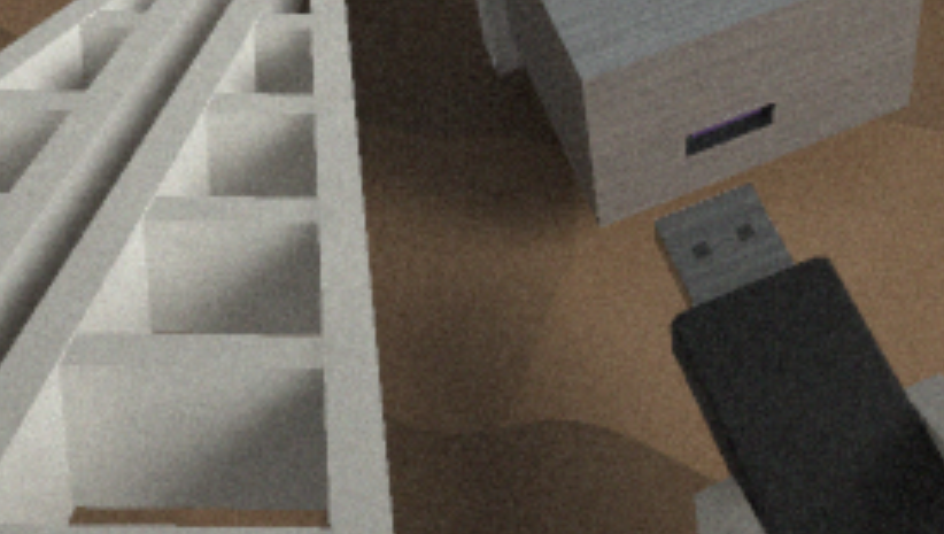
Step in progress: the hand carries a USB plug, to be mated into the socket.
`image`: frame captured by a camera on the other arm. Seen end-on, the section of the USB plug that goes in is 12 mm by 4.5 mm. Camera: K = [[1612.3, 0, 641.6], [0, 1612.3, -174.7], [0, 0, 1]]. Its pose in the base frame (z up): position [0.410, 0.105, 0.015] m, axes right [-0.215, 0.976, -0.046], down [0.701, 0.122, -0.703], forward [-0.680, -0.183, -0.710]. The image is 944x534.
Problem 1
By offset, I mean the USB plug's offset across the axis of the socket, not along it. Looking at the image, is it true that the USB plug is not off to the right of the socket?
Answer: Yes
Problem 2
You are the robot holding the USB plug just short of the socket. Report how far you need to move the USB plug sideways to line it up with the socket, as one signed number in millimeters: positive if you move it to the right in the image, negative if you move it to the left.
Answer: +7.5 mm
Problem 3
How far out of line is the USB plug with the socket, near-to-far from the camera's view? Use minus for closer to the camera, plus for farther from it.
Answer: -13.9 mm
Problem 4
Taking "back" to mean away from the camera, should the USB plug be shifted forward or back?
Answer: back
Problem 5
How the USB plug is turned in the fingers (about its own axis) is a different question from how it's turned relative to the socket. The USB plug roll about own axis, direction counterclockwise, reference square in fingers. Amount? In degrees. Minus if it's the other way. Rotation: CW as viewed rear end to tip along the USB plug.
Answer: -7
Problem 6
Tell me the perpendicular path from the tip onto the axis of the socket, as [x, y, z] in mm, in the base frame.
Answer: [-6.2, 8.7, -11.6]
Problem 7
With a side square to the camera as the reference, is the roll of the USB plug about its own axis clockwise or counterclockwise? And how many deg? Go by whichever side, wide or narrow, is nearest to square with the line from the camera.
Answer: 14° clockwise
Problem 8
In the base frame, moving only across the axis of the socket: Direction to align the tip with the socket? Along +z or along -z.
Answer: -z
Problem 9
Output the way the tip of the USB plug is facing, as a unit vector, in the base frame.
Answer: [-0.81, -0.58, 0.00]
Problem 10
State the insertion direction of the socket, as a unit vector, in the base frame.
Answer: [-0.81, -0.58, 0.00]
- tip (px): (702, 211)
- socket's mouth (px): (730, 129)
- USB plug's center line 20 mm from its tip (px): (781, 364)
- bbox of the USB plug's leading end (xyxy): [652, 181, 750, 241]
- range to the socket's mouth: 20.7 cm
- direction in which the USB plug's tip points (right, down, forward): [-0.39, -0.64, 0.66]
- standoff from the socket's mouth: 0.0156 m
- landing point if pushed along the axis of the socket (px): (647, 106)
